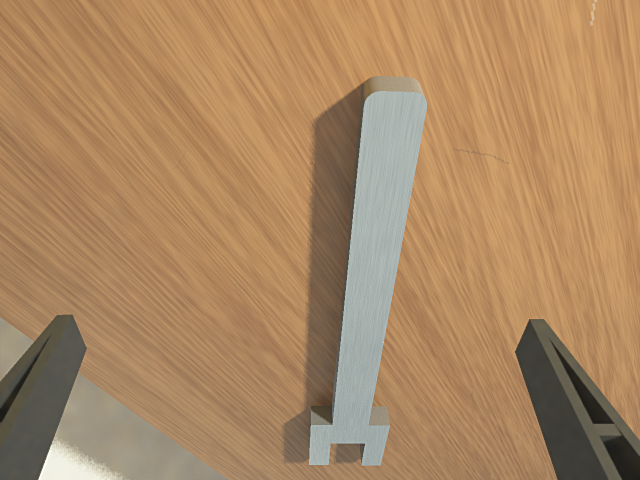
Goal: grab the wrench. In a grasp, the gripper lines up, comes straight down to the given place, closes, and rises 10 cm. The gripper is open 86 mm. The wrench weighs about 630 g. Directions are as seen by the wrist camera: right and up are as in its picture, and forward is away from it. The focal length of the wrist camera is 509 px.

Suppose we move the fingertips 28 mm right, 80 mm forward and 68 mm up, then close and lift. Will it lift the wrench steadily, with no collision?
No.

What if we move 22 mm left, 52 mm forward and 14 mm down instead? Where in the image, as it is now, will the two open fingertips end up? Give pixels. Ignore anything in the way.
(87, 348) and (377, 350)
